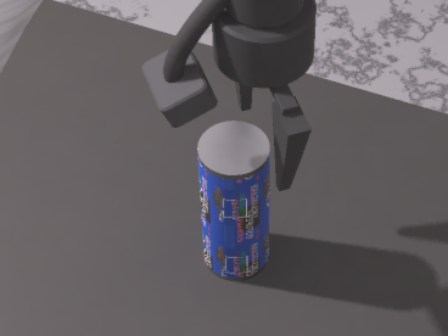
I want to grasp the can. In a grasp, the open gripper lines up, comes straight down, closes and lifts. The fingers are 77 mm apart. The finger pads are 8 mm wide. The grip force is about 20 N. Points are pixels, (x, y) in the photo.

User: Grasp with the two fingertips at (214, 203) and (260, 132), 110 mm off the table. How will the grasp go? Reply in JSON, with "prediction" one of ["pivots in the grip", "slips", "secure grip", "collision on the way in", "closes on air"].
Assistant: {"prediction": "secure grip"}
